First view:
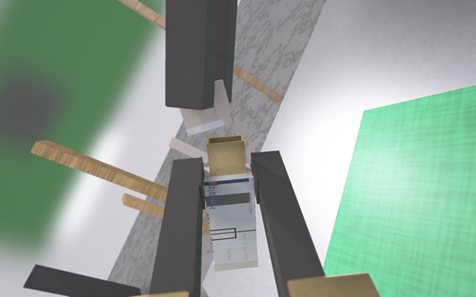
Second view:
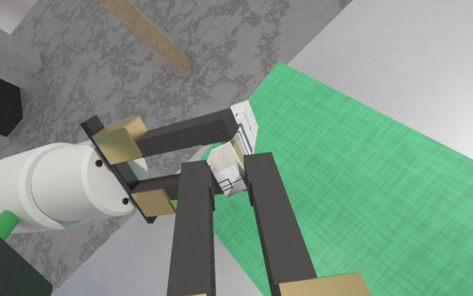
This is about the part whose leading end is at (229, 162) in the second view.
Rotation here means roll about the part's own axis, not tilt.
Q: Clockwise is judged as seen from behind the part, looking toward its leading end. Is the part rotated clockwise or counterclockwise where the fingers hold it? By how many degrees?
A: counterclockwise, 20.7°
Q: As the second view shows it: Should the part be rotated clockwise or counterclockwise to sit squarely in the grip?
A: clockwise
